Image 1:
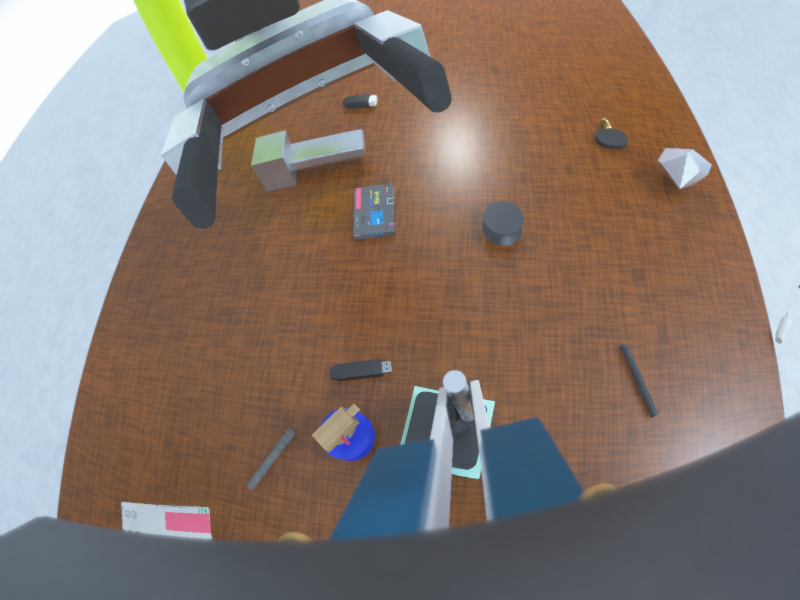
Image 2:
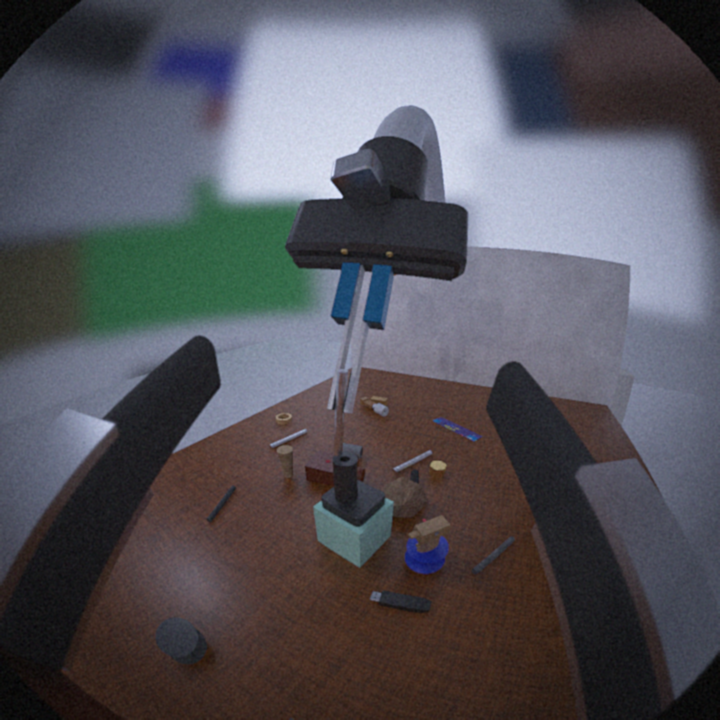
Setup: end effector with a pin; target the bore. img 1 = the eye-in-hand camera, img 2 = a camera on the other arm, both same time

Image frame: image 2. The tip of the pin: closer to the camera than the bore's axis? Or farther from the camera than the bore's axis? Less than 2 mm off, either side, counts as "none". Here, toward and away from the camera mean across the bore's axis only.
farther
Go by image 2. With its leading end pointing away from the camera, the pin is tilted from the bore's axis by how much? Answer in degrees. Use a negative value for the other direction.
3
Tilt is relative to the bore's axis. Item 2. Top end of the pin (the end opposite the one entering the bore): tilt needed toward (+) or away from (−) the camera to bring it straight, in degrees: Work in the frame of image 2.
-3°
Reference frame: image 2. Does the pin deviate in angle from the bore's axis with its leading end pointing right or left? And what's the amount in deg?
left, 4°
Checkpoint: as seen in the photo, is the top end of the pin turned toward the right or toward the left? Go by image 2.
right
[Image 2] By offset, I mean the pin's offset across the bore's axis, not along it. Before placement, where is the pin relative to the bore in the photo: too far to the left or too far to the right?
It's too far to the left.
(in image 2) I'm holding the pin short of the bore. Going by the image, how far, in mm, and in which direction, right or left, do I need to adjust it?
5 mm, right
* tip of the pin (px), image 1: [468, 414]
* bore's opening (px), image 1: [454, 413]
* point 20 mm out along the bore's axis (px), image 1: [453, 405]
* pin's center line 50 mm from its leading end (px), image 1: [459, 392]
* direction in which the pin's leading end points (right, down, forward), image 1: [0.22, 0.42, 0.88]
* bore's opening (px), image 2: [344, 458]
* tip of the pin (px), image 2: [337, 453]
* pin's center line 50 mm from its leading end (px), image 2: [341, 393]
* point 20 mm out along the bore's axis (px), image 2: [344, 436]
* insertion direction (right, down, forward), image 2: [0.00, 0.96, 0.28]
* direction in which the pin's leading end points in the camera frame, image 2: [-0.08, 0.95, 0.31]
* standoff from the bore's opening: 3 mm
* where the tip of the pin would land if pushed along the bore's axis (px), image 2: [337, 456]
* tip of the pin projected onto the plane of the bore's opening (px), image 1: [468, 414]
